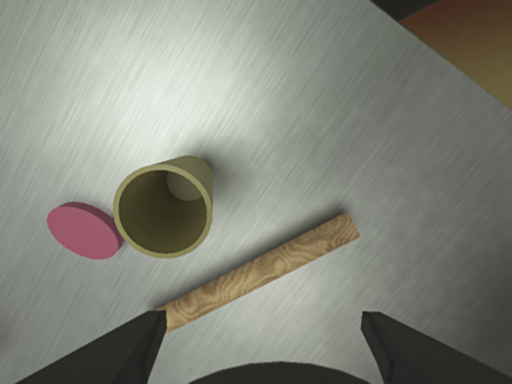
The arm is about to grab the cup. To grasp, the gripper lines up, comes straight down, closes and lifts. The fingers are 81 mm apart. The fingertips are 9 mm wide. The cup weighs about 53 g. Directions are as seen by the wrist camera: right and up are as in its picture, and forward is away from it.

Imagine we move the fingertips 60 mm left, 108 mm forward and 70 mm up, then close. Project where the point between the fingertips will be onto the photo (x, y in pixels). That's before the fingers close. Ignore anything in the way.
(179, 168)

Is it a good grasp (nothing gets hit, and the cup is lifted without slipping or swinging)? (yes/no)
yes
